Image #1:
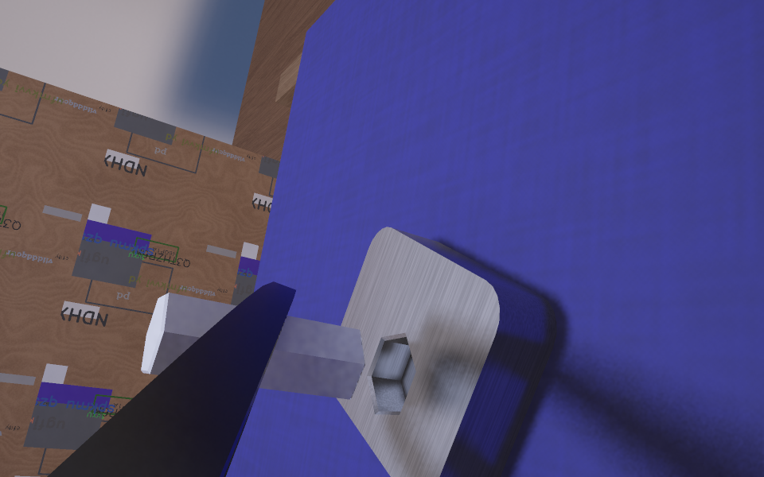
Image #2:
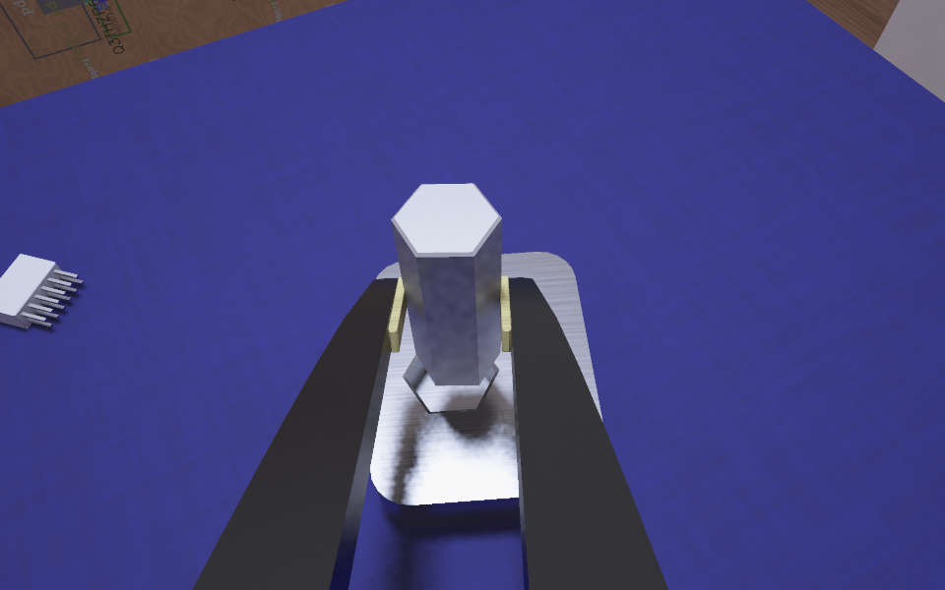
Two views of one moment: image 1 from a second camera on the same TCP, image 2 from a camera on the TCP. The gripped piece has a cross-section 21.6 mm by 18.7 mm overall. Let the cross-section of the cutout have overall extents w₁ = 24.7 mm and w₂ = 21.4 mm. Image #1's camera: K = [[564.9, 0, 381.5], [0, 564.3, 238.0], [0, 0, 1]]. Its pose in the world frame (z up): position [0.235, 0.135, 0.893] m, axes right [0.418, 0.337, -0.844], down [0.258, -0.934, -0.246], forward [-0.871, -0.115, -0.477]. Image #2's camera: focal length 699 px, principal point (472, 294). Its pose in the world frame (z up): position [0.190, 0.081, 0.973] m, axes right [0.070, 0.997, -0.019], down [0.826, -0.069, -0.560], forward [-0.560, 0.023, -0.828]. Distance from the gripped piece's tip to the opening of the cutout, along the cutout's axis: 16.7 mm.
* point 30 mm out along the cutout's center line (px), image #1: (298, 359)
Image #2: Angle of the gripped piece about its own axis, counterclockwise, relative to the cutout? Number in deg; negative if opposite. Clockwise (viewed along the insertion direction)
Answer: -4
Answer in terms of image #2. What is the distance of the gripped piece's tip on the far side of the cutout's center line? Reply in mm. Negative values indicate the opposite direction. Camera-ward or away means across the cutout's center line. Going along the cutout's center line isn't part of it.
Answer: -3
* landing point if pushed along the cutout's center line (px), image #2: (460, 383)
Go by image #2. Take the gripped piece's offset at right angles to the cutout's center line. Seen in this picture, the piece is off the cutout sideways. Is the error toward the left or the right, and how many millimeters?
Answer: Toward the right, 2 mm
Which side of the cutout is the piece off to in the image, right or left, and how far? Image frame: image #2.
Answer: Right, 2 mm
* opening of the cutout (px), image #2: (451, 373)
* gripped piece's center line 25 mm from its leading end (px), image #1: (262, 350)
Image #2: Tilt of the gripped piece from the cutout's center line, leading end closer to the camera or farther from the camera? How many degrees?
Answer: 1° closer
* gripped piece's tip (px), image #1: (347, 364)
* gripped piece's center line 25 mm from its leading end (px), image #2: (453, 297)
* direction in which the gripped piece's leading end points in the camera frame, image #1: [0.85, 0.24, 0.46]
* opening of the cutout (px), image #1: (389, 373)
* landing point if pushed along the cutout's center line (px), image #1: (397, 372)
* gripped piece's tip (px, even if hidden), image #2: (458, 353)
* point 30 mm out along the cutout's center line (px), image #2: (445, 315)
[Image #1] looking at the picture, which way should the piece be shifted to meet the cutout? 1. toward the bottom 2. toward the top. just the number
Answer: 1
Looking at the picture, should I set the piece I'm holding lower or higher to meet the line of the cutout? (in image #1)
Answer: lower
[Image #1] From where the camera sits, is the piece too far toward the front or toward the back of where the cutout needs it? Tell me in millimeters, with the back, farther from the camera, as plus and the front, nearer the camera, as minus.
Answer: -4 mm
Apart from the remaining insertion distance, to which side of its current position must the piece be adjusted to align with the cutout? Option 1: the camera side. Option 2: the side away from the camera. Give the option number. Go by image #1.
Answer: 2
